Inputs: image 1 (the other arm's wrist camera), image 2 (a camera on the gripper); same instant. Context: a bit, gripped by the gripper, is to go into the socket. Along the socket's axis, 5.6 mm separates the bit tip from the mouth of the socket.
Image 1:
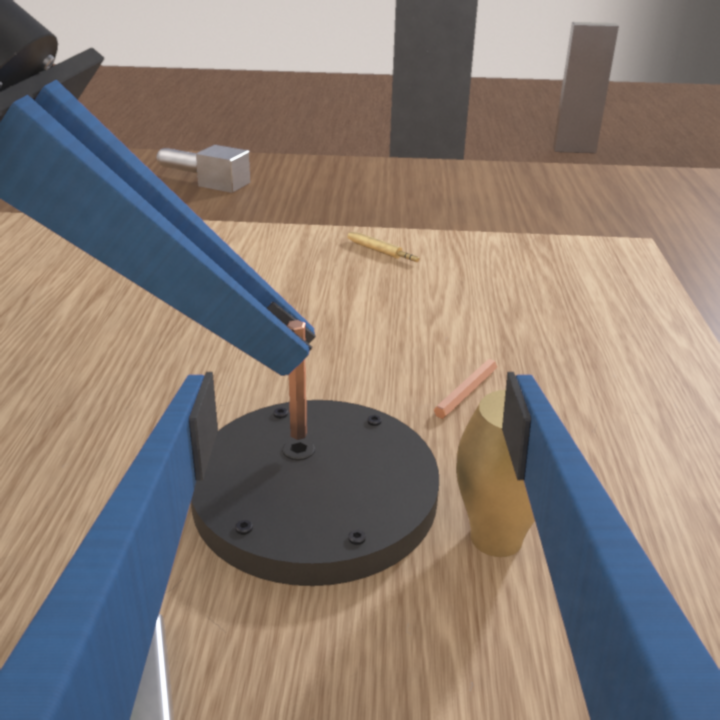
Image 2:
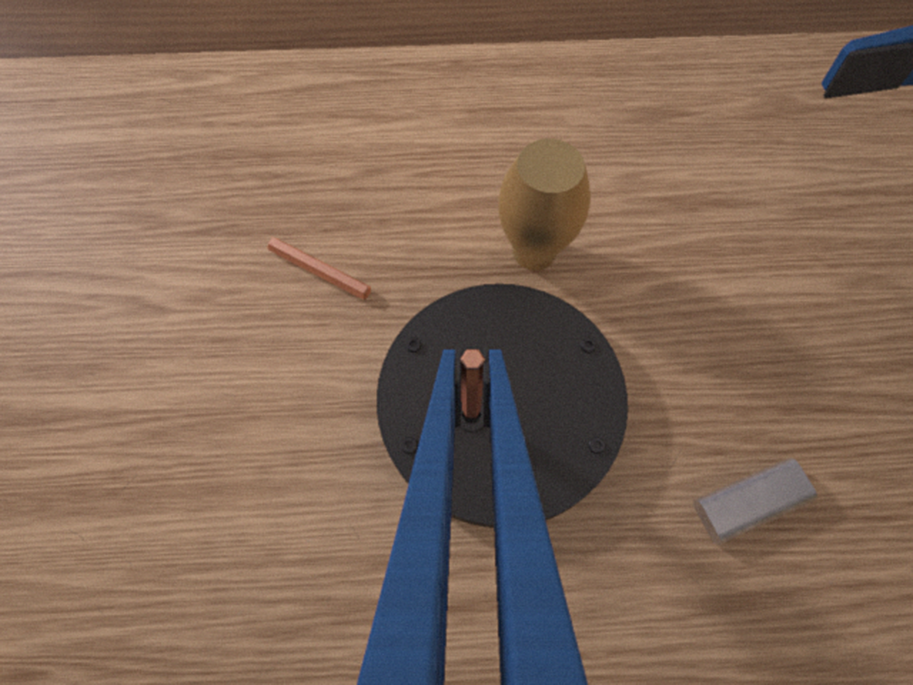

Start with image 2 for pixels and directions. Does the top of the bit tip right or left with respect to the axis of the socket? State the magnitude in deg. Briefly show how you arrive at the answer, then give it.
Tip at (471, 409)
30 mm back along its center line: (472, 380)
If it were straight, that would be at (471, 380)
The difference has a component of 0.4 px right
At about 3.44 px/mm, that's 0.4 / 3.44 = 0.1 mm
Its top leans asin(0.1 / 30) = 0° that way
=> 0°
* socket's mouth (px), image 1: (298, 447)
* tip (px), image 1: (298, 435)
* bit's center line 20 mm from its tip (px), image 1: (297, 390)
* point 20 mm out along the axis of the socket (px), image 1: (297, 403)
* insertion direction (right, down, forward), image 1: [-0.02, 0.85, 0.53]
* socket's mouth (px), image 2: (471, 414)
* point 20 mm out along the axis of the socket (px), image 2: (471, 397)
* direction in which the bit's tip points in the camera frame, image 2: [-0.01, 0.40, 0.92]
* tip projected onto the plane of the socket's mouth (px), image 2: (471, 414)
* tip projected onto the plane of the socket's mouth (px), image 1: (299, 447)
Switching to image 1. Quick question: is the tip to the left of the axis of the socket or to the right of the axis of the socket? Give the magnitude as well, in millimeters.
right, 0.1 mm
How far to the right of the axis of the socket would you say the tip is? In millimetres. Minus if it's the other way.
+0.1
